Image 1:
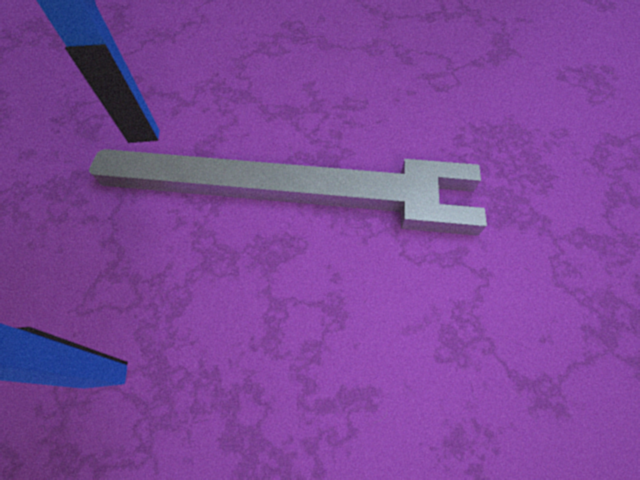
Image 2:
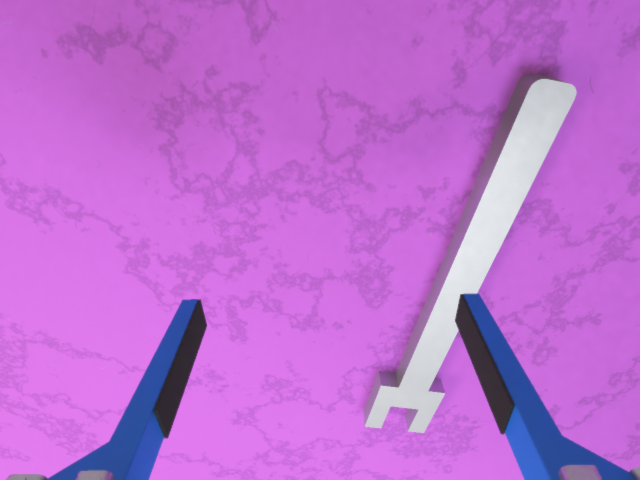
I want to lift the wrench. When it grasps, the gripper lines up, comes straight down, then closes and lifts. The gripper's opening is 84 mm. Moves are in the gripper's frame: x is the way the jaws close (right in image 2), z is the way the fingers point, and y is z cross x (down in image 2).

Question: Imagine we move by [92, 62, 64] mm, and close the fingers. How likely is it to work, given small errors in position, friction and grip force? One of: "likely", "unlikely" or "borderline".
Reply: borderline
